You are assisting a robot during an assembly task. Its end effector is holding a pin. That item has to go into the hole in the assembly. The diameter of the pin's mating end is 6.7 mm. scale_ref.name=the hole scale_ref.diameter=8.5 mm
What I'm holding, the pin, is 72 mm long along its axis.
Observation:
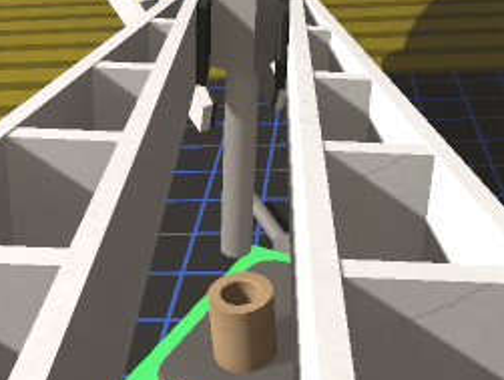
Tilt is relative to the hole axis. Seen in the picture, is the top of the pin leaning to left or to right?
right
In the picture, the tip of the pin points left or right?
left
